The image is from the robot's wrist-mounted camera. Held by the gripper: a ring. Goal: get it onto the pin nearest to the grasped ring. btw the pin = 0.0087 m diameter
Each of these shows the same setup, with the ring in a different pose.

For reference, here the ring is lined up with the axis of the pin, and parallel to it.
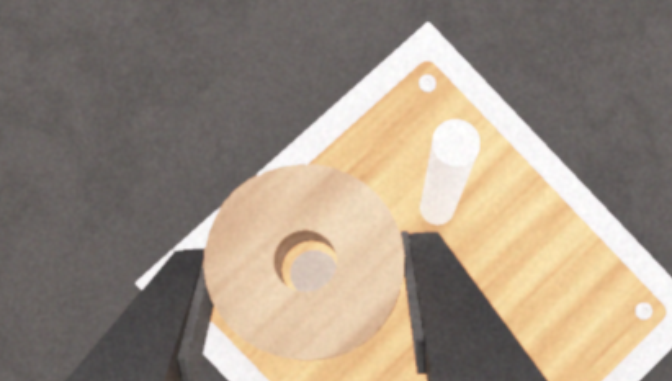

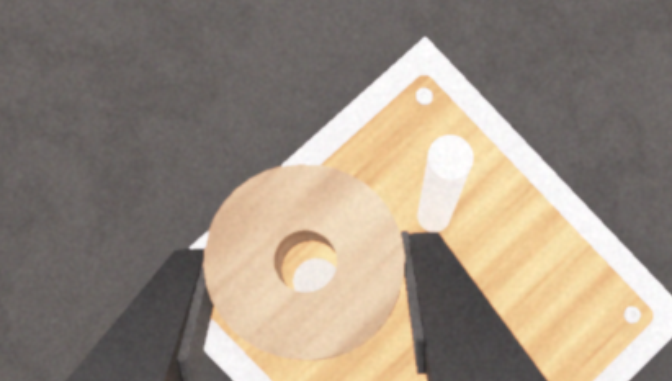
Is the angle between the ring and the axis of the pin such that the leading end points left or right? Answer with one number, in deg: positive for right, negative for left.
0

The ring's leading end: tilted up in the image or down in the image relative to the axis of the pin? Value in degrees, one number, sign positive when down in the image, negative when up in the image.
0

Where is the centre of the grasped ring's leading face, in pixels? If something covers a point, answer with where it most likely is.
[311, 269]

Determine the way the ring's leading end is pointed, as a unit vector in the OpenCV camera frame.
[-0.12, 0.08, 0.99]

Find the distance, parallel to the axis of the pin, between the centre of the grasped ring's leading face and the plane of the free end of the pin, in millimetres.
Unclear from nearly end-on: roughly 11 to 30 mm. A look from the side would help.
